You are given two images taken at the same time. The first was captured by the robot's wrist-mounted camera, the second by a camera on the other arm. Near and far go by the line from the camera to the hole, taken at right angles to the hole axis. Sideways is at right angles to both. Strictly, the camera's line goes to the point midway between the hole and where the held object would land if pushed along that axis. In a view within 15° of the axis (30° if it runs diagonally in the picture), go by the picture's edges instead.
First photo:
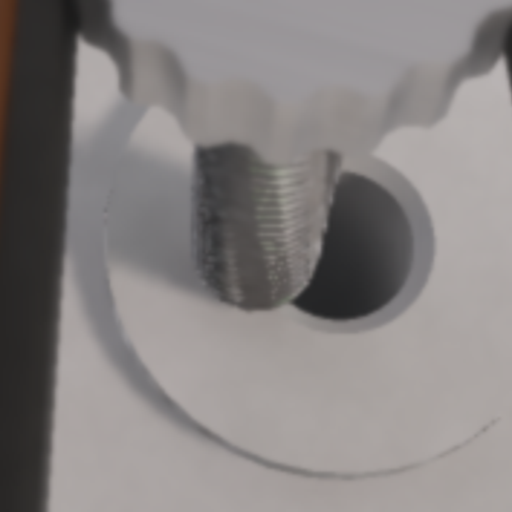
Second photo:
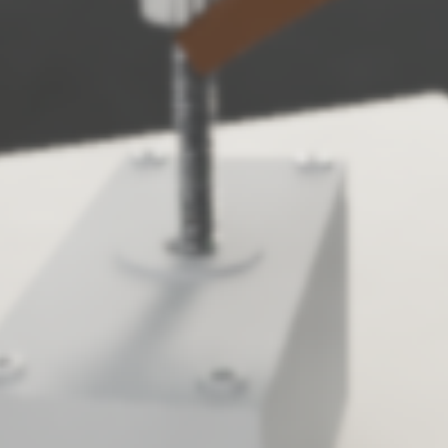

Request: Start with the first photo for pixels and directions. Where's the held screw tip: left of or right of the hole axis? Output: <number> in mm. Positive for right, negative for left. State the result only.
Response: -3.3
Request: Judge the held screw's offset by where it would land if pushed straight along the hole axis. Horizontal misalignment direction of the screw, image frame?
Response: left
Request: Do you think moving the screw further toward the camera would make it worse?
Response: Yes
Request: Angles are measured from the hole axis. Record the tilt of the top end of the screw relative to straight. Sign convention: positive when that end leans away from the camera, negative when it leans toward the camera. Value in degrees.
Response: -2°
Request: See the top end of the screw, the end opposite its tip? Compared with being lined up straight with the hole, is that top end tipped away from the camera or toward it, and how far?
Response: Toward the camera, 2 degrees.
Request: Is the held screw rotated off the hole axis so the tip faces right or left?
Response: Right
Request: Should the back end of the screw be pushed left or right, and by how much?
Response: Right, 4°
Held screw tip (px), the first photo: [254, 251]
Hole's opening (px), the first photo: [339, 239]
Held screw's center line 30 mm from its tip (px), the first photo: [283, 24]
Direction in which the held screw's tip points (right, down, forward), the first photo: [0.00, 0.33, 0.94]
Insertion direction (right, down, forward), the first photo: [-0.07, 0.33, 0.94]
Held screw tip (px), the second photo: [198, 251]
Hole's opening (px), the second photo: [190, 245]
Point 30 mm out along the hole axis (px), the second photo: [184, 52]
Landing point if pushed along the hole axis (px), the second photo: [198, 253]
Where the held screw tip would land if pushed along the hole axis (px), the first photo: [253, 253]
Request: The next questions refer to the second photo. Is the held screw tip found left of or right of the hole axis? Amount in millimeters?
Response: Right, 1.2 mm
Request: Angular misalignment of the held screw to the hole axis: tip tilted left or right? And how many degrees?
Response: 0 degrees
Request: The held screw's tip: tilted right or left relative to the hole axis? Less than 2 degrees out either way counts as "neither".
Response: neither
